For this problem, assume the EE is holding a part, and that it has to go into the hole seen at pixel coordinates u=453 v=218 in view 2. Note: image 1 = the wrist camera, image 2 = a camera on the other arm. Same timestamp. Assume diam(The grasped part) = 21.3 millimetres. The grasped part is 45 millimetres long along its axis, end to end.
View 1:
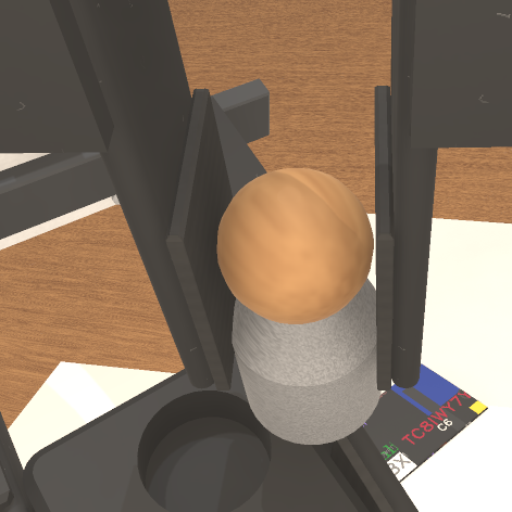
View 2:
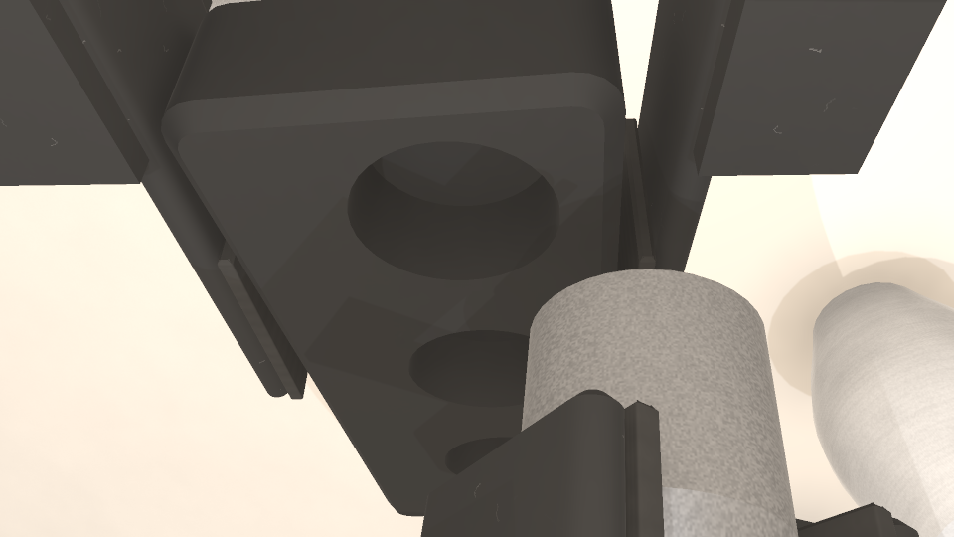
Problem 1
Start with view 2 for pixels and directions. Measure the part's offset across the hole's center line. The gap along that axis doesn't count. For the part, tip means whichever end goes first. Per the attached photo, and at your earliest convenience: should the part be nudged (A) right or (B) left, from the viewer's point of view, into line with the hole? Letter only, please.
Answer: B

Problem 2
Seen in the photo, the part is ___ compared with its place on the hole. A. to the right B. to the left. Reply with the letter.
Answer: A

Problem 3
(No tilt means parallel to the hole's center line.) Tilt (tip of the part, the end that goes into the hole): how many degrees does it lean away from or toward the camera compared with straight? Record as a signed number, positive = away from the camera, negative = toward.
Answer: 4°

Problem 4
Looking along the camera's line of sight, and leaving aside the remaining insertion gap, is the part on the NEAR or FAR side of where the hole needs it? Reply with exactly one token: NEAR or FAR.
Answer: FAR

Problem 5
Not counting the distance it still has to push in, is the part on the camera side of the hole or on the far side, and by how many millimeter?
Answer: On the far side, 3.7 mm.

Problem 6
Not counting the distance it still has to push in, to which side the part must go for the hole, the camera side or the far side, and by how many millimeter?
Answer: To the camera side, 3.7 mm.

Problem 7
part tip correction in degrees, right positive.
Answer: -5

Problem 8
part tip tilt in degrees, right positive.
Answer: 5
